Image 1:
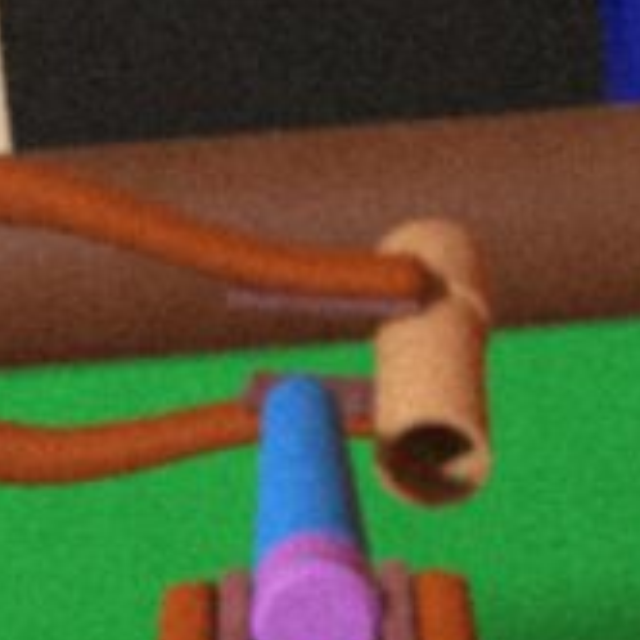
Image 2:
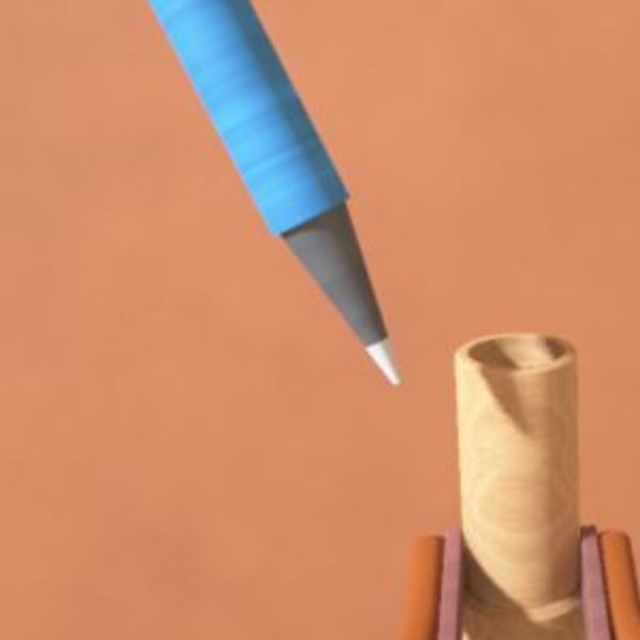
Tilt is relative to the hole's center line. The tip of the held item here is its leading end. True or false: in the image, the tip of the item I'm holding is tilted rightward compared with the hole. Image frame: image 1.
False
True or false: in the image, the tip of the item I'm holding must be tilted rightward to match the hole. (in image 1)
True
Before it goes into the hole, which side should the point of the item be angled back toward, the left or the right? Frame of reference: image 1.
It should be angled back toward the right.
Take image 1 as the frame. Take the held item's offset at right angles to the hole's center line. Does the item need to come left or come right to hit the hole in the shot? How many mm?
Right, 20.0 mm
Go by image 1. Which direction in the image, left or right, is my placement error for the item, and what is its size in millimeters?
Left, 20.0 mm
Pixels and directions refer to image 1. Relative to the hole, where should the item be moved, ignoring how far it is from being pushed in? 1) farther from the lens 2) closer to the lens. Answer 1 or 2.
1
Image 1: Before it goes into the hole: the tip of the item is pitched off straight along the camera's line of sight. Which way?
Away from the lens
